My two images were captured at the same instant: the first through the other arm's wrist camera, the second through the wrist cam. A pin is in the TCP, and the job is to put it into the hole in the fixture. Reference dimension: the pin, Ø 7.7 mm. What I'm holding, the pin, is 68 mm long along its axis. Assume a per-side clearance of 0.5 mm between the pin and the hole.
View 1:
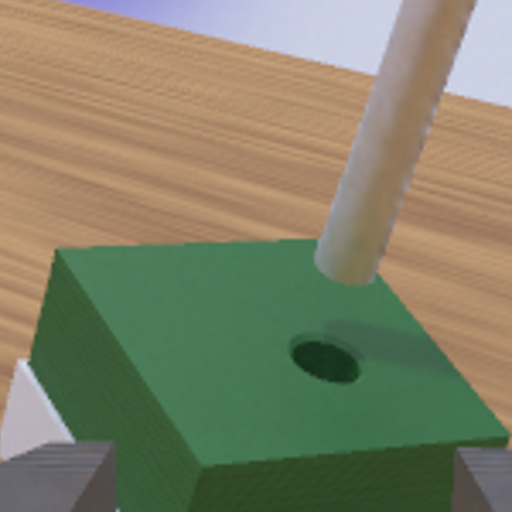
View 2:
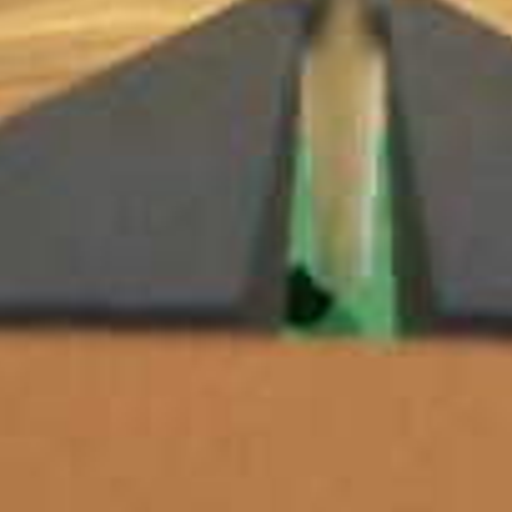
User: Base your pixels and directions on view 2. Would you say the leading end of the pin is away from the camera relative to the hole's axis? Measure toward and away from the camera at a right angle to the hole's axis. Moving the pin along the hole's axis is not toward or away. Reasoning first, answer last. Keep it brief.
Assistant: View 2: tip at [340, 266], hole at [298, 294]
View 1: tip at [344, 267], hole at [328, 357]
Let g be the gap along the axis, d the offset away from view 2's camera, and s the offset to the right in view 2
s ≈ 5.2 mm
In view 2 it looks 3.1 mm out along the axis: 0.5 g + 0.87 d - 0.02 s = 3.1
In view 1 it looks 10.7 mm out along the axis: 0.85 g - 0.32 d + 0.42 s = 10.7
Solving: g = 9.4 mm, d = -1.7 mm
Final answer: No
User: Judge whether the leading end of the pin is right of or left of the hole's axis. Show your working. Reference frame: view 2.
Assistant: Tip at [340, 266], hole at [298, 294]
Gap along the axis ≈ 9.4 mm
Pushed straight in, it lands at [339, 305]
Its miss has a component of 41.1 px right
Scale that way ≈ 7.86 px/mm
Offset = 41.1 / 7.86 = 5.2 mm
Final answer: Right
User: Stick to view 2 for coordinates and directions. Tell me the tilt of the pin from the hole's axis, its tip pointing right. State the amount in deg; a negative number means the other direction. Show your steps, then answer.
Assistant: Tip at [340, 266]
30 mm back along its center line: [342, 120]
If it were straight, that would be at [342, 120]
The difference has a component of 0.0 px left
At about 9.48 px/mm, that's 0.0 / 9.48 = 0.0 mm
Its back end leans asin(0.0 / 30) = 0° that way
Final answer: 0
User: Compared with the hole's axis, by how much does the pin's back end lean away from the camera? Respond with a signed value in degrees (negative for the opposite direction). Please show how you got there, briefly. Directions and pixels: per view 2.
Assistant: Tip at [340, 266]
30 mm back along its center line: [342, 120]
If it were straight, that would be at [342, 120]
The difference has a component of 0.0 px away from the camera
At about 7.63 px/mm, that's 0.0 / 7.63 = 0.0 mm
Its back end leans asin(0.0 / 30) = 0° that way
Final answer: 0
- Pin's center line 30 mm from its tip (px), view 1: [426, 38]
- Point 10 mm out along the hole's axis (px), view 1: [353, 288]
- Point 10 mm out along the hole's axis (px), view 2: [297, 253]
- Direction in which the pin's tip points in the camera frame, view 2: [0.01, 0.60, 0.80]
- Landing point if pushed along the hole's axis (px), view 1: [321, 331]
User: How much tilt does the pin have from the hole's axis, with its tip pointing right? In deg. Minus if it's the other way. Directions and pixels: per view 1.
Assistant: 0
